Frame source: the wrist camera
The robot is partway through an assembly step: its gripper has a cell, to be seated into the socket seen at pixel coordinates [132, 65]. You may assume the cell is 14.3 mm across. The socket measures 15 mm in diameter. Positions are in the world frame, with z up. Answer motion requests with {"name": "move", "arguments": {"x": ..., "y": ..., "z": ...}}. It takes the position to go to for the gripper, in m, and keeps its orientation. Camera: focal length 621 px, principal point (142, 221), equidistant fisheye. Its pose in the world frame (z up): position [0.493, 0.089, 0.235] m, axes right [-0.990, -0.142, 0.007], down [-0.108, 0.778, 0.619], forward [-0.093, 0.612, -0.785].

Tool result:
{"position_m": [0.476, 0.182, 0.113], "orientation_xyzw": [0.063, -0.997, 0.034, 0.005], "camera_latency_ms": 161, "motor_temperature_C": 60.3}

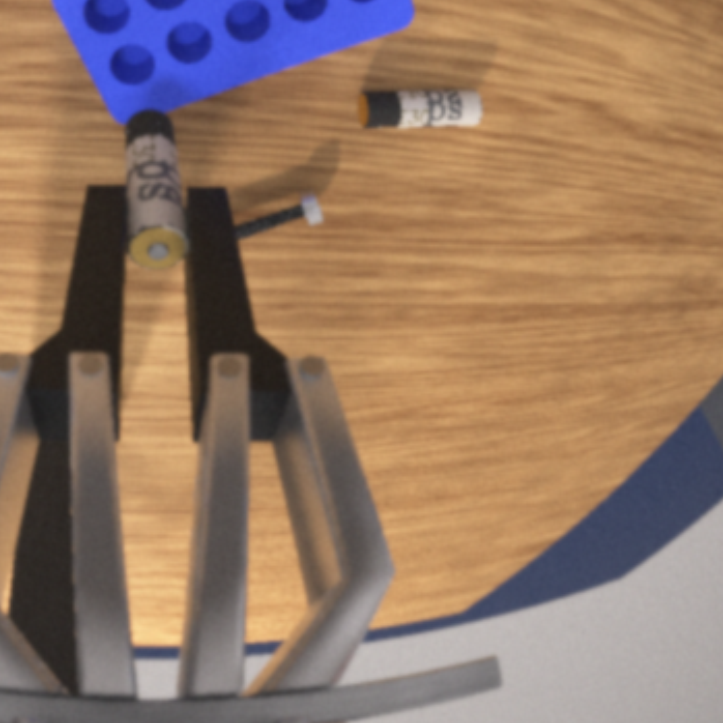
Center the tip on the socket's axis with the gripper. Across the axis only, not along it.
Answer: {"name": "move", "arguments": {"x": 0.482, "y": 0.176, "z": 0.113}}
